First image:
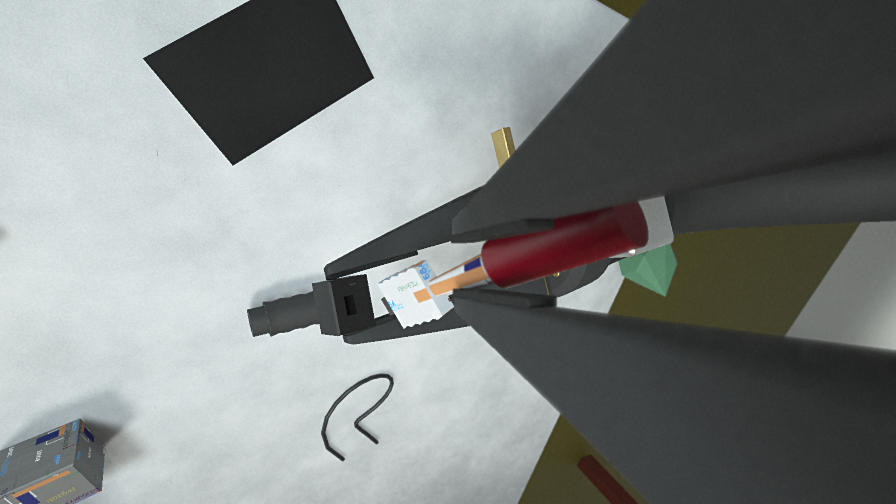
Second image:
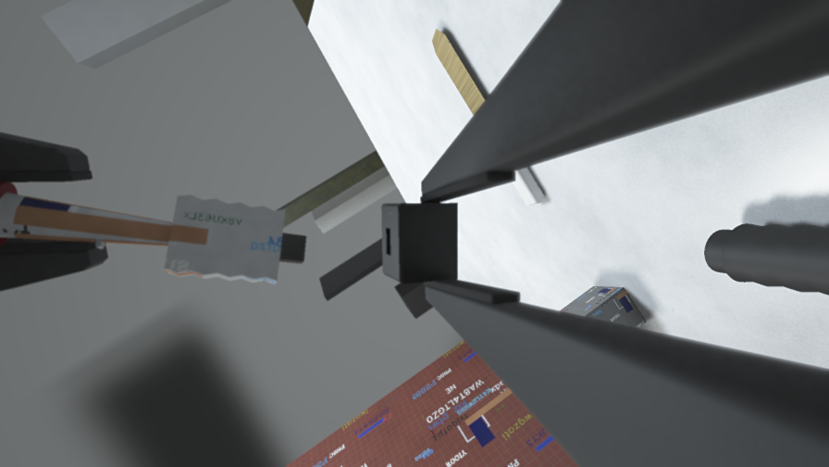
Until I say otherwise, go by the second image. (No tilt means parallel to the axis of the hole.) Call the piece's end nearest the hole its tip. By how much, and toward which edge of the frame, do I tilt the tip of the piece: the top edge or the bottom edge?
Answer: 9.9° toward the top edge
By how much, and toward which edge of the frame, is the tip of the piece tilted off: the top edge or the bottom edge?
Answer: 9.9° toward the bottom edge
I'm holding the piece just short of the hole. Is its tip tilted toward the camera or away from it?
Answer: Away from the camera.
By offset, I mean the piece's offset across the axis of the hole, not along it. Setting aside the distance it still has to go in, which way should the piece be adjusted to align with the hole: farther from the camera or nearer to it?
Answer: Farther
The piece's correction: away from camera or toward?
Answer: Away from the camera.
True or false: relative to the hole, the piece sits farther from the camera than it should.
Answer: False
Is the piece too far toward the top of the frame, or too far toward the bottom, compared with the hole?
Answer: Too far toward the bottom
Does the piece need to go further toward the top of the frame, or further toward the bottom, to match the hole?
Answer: Further toward the top
